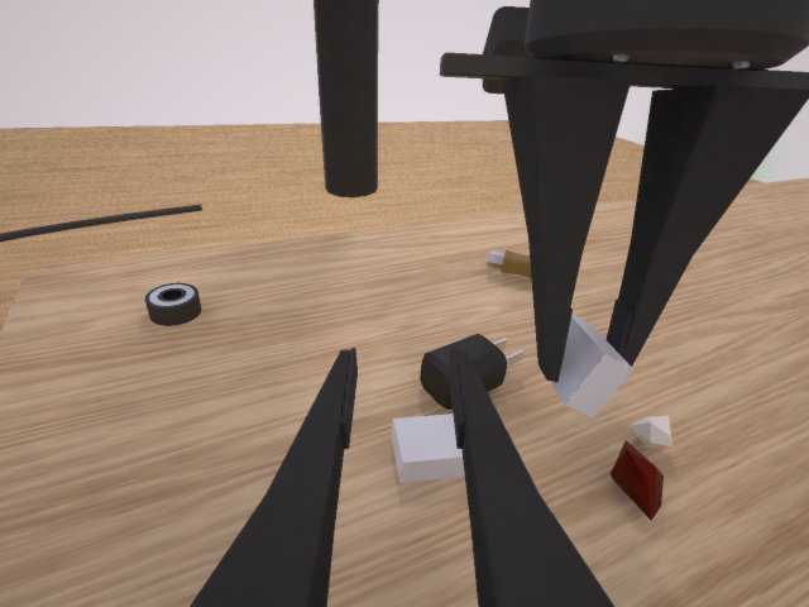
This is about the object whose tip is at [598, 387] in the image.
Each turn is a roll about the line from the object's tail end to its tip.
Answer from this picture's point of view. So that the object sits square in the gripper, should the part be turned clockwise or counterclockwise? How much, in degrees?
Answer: Counterclockwise, 26°
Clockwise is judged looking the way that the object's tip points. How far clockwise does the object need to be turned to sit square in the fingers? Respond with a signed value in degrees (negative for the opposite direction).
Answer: 26
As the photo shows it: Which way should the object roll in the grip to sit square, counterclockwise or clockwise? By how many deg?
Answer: Counterclockwise, 26°
